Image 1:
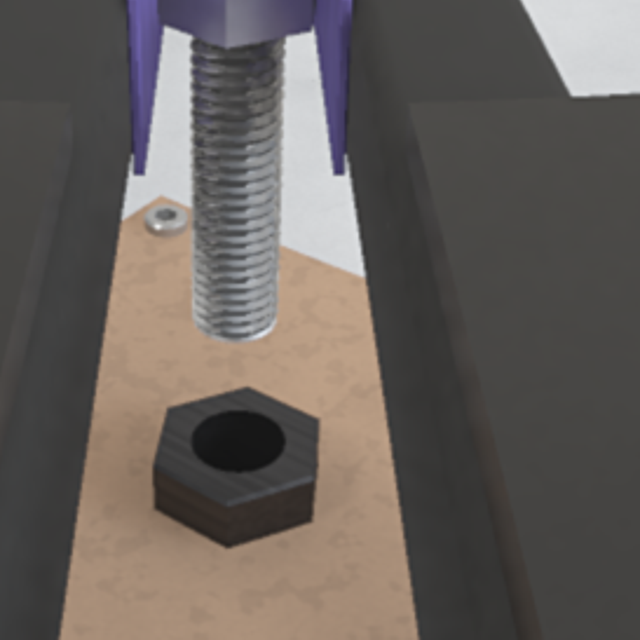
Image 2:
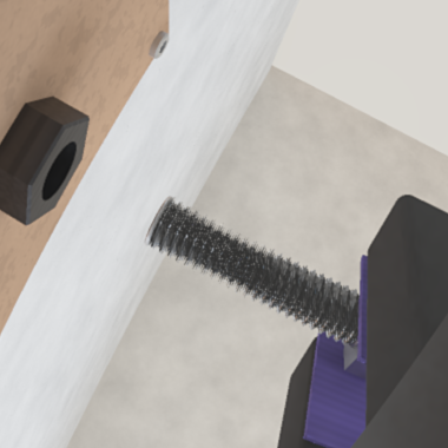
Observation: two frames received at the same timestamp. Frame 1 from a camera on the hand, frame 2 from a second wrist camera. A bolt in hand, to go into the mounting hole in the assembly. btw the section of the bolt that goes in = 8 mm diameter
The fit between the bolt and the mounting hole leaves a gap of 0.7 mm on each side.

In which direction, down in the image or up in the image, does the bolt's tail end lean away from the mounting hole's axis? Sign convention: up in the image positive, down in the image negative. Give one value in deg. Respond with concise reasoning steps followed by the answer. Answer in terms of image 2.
Tip at [156, 219]
20 mm back along its center line: [286, 286]
If it were straight, that would be at [287, 285]
The difference has a component of 1.5 px down in the image
At about 7.19 px/mm, that's 1.5 / 7.19 = 0.2 mm
Its tail end leans asin(0.2 / 20) = 1° that way, so its tip points up in the image
Answer: -1
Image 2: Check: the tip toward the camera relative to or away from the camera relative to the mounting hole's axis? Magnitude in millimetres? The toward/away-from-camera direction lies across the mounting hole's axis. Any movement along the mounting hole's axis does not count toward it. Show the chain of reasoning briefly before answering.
Image 2: tip at [156, 219], mounting hole at [59, 171]
Image 1: tip at [234, 319], mounting hole at [238, 440]
Let g be the gap along the axis, d the offset away from image 2's camera, and s the offset downward in image 2
s ≈ -0.6 mm
In image 2 it looks 14.9 mm out along the axis: 0.96 g + 0.29 d = 14.9
In image 1 it looks -0.3 mm across the axis (right is positive): 0.49 d + 0.87 s = -0.3
Solving: g = 15.4 mm, d = 0.5 mm
Answer: 0.5 mm away
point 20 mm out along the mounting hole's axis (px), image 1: [238, 285]
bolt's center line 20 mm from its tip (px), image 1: [236, 137]
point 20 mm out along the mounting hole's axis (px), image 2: [184, 239]
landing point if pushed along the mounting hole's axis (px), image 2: [62, 167]
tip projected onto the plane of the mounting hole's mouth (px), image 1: [234, 435]
